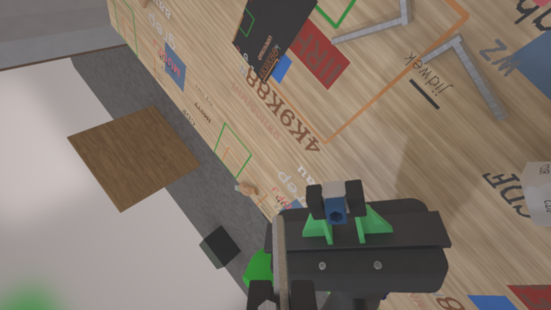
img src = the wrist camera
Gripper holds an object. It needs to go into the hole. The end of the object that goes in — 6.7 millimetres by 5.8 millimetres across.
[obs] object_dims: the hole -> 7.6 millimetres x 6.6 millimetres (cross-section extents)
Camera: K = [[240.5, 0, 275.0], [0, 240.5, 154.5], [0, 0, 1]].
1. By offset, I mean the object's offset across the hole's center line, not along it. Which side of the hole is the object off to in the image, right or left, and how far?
Left, 30.6 mm

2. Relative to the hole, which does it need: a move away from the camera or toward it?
toward

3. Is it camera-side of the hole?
No.

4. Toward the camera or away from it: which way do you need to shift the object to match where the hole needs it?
Toward

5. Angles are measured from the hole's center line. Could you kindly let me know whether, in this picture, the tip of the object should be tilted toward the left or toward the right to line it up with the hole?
The tip should be tilted toward the right.
